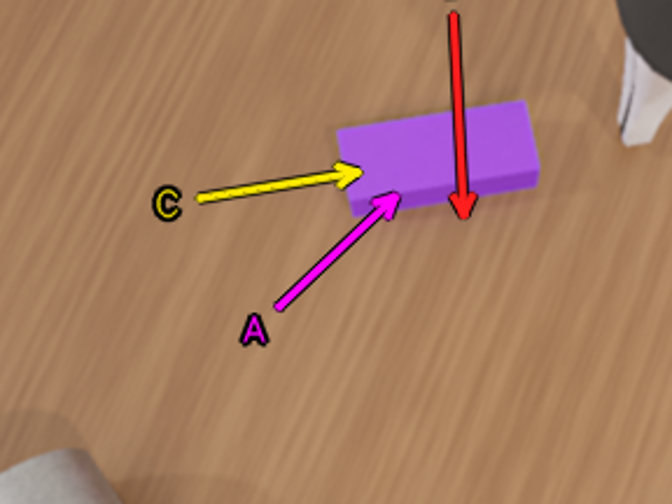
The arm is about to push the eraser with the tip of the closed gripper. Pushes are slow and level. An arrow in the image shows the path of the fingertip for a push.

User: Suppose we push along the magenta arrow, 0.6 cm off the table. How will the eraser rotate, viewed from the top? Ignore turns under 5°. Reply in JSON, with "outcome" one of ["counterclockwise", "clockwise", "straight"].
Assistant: {"outcome": "clockwise"}
